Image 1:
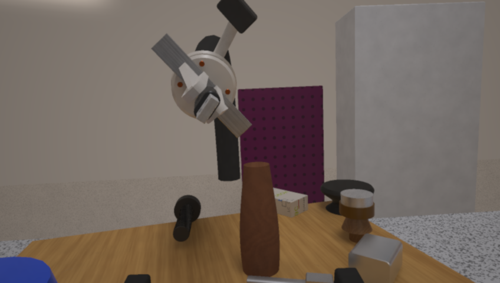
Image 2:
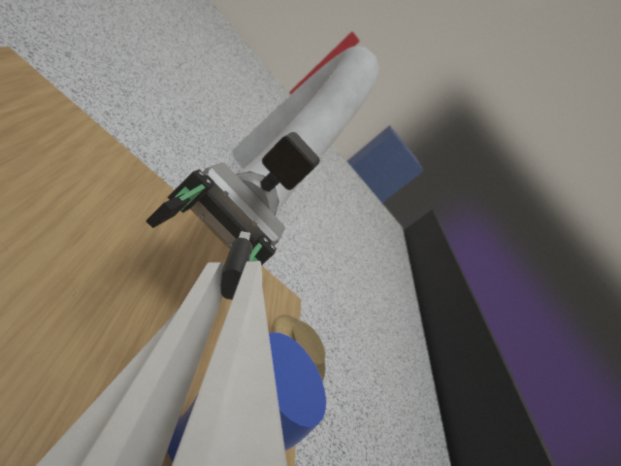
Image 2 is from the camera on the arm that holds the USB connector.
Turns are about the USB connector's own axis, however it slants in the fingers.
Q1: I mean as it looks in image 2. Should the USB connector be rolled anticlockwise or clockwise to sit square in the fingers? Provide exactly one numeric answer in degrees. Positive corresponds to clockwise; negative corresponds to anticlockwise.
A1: -12
